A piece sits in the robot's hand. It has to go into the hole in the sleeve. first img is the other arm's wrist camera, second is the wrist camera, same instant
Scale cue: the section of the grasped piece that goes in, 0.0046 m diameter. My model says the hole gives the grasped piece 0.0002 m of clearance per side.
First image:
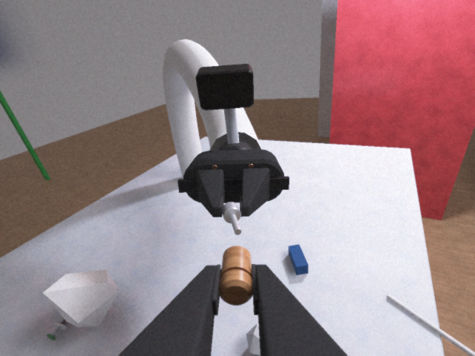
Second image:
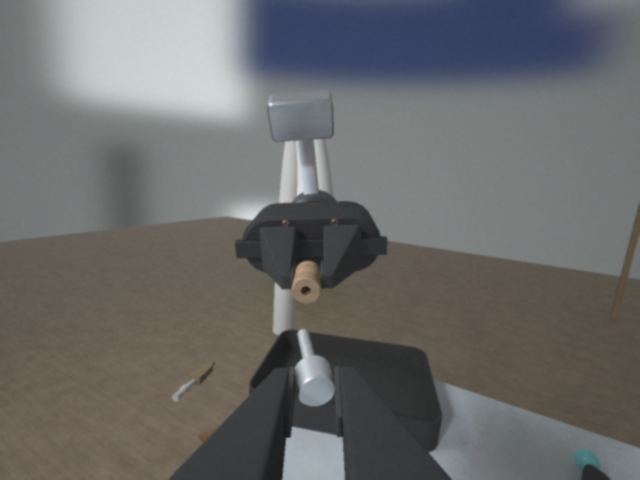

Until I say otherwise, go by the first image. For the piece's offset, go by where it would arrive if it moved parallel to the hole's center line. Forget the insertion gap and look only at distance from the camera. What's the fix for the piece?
Move it toward the camera.

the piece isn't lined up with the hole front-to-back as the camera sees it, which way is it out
back, away from the camera
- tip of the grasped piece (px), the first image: [238, 232]
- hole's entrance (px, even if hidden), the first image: [236, 256]
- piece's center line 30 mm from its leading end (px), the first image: [230, 210]
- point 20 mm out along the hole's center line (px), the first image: [237, 233]
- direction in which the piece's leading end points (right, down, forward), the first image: [0.19, 0.33, -0.93]
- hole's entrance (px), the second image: [306, 291]
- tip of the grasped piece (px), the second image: [303, 333]
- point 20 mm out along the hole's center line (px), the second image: [303, 312]
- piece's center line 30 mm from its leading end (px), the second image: [316, 387]
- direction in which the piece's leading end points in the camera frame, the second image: [-0.20, -0.33, 0.92]
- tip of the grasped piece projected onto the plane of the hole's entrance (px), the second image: [306, 300]
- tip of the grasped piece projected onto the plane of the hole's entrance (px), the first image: [237, 264]

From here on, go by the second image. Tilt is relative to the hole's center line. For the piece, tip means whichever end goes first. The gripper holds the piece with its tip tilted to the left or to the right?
The tip is tilted to the left.

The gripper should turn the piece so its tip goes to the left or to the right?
So the tip goes to the right.

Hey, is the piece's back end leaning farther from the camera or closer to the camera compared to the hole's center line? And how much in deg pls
0°
